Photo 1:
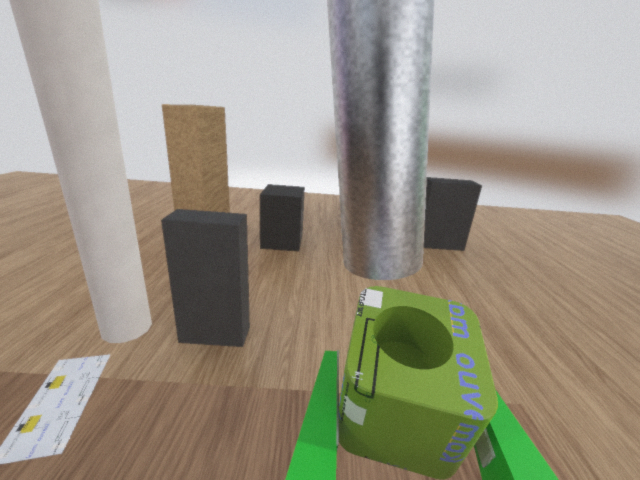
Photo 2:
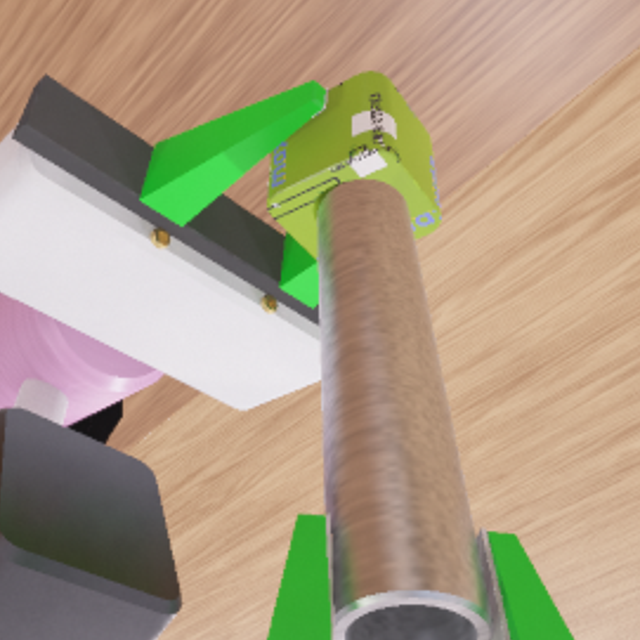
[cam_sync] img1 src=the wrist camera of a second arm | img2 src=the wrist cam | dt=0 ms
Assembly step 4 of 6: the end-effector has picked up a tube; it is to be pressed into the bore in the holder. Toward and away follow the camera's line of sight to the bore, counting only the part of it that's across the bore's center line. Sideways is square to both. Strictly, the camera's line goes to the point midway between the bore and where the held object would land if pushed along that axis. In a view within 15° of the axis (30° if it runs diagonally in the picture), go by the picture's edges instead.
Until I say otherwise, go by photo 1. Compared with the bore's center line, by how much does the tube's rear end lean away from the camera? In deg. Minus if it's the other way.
+7
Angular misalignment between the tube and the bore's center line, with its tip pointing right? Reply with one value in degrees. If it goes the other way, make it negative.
+11
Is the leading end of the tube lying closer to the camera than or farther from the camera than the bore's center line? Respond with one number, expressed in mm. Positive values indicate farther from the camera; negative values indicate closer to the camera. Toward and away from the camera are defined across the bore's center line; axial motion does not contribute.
+5.4
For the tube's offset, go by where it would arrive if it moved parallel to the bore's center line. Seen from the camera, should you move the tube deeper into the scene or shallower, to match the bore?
Shallower
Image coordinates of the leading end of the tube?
(382, 260)
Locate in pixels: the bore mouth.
(412, 334)
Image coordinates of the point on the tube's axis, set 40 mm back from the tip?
(379, 31)
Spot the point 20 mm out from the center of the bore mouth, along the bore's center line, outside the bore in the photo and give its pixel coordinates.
(437, 255)
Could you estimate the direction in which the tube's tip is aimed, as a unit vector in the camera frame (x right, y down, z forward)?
[0.08, 0.92, 0.38]
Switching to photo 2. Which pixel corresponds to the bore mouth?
(354, 210)
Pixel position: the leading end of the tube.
(362, 218)
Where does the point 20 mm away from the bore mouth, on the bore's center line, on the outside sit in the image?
(357, 292)
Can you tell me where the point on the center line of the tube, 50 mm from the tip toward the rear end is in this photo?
(389, 452)
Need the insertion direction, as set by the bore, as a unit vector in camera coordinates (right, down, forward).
[0.06, -0.77, 0.63]
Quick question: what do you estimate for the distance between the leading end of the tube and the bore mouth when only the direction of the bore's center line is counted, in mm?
12.1 mm
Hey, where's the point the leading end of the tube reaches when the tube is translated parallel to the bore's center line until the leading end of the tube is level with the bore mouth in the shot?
(360, 169)
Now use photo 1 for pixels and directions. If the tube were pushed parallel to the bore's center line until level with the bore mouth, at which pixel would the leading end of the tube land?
(373, 303)
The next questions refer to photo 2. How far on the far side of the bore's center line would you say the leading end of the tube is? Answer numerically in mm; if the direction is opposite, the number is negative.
-10.7
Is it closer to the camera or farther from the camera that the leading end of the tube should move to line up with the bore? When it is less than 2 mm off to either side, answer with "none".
farther
